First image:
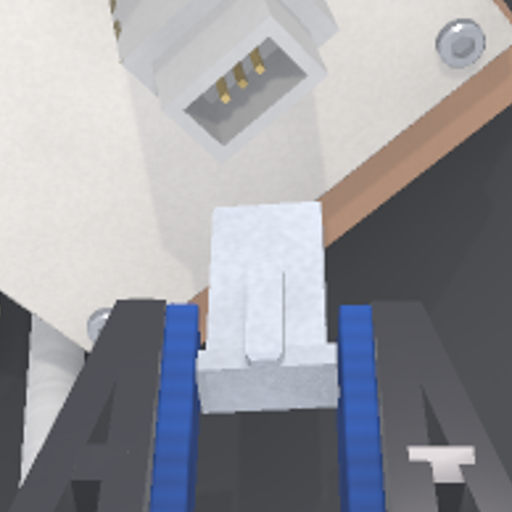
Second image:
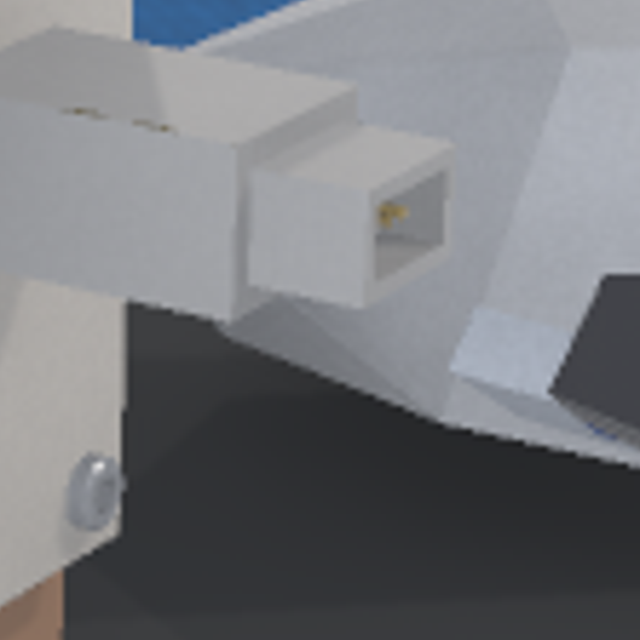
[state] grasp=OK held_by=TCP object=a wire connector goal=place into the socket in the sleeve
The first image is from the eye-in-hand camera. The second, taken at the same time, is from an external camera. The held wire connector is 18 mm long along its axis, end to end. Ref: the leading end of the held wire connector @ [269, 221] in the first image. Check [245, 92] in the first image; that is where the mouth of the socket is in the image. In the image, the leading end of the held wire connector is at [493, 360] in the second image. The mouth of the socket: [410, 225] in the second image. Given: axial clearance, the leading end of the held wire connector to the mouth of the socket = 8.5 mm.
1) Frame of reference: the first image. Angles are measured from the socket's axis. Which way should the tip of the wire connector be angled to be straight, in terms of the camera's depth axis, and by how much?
Away from the camera, 4°

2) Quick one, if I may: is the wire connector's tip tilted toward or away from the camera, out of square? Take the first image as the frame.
Toward

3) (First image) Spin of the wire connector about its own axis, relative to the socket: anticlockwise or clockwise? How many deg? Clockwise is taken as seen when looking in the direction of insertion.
clockwise, 34 degrees

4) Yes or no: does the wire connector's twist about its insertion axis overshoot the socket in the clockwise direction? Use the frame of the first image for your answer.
Yes

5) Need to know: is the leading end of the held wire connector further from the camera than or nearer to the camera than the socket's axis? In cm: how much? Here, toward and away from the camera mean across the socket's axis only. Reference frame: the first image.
further, 0.75 cm

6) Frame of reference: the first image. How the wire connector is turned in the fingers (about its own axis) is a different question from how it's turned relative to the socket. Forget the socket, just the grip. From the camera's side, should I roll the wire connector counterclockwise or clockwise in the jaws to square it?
clockwise

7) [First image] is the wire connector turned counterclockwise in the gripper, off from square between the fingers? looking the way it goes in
yes

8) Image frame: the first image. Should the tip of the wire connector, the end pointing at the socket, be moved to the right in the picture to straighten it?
No

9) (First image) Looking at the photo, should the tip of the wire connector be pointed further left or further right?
It should be pointed further left.
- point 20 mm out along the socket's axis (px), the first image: [289, 229]
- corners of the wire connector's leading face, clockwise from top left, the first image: [213, 205], [320, 198], [323, 238], [219, 244]
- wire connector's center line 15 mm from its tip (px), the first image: [268, 355]
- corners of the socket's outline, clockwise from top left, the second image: [377, 205], [447, 167], [442, 244], [373, 284]
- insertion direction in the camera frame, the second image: [-0.89, -0.21, 0.40]
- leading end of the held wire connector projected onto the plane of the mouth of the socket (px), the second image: [374, 334]
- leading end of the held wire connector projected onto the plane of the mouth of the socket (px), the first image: [252, 167]
